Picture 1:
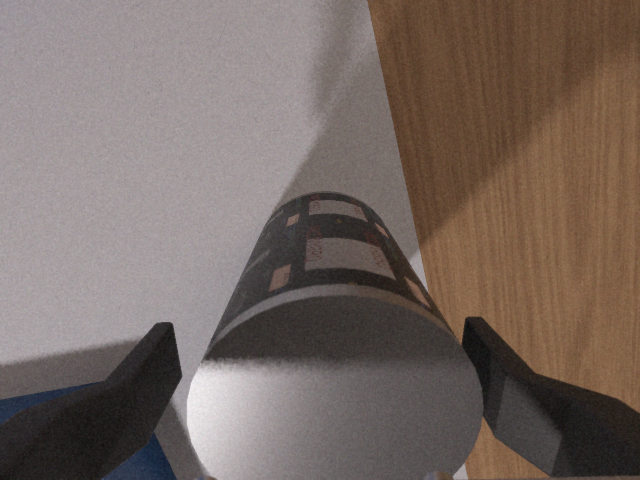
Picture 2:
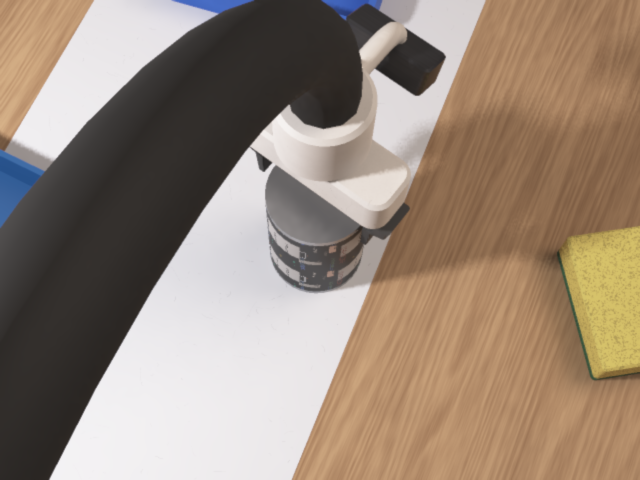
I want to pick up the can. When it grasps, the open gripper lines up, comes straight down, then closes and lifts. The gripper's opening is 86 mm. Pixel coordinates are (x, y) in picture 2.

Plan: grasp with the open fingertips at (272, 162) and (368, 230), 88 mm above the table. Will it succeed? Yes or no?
Yes
